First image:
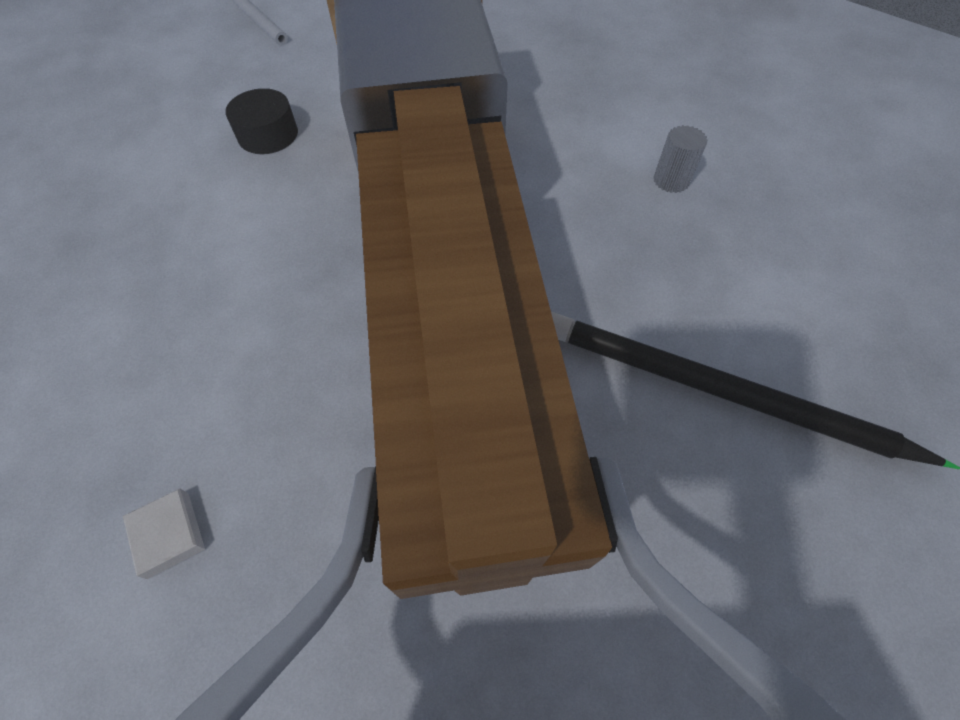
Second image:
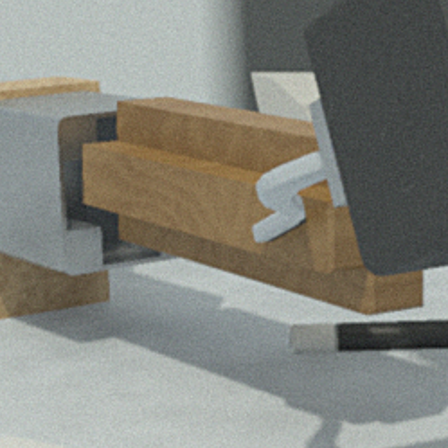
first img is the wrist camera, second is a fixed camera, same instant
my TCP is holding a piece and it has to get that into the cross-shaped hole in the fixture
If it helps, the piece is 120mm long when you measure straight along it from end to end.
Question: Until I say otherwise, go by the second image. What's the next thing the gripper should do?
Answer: Shift the piece 6.9 mm down in the image and 2.3 mm farther from the camera. Then slide it straight in.

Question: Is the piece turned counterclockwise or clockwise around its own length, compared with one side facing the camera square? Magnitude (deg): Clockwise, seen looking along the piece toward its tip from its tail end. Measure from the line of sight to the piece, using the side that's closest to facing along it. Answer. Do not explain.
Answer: 16.9° counterclockwise

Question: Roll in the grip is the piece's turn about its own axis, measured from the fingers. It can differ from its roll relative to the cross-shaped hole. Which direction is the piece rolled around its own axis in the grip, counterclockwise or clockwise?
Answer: clockwise
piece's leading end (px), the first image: (431, 150)
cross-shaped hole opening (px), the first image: (430, 152)
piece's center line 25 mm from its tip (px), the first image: (440, 212)
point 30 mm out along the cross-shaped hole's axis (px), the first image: (443, 221)
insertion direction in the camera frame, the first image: [-0.17, -0.85, 0.50]
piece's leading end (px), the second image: (141, 166)
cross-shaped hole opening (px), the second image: (128, 187)
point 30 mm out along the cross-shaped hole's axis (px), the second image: (184, 199)
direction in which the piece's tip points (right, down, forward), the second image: [-0.47, -0.06, 0.88]
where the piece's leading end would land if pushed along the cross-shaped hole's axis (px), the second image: (126, 164)
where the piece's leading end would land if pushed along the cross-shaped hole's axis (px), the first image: (427, 132)

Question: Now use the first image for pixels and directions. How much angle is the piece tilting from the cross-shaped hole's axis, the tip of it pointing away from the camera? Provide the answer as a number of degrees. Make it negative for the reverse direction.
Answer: -1.3

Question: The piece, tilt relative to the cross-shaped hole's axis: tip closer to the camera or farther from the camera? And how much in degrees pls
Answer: 1.3° closer

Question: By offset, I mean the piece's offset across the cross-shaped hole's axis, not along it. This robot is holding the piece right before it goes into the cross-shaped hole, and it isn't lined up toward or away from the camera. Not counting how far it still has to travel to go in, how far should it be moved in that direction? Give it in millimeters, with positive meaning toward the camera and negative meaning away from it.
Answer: -7.2 mm

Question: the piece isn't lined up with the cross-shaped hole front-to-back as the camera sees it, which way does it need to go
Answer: back, away from the camera
